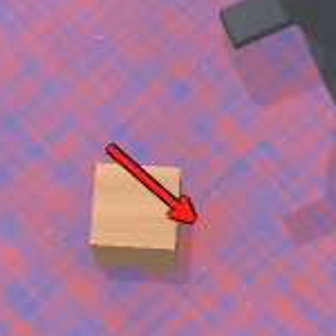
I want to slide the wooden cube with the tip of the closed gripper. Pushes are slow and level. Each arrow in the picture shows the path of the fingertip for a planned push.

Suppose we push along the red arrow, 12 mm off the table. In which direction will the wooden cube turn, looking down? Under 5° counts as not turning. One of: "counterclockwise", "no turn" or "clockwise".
clockwise
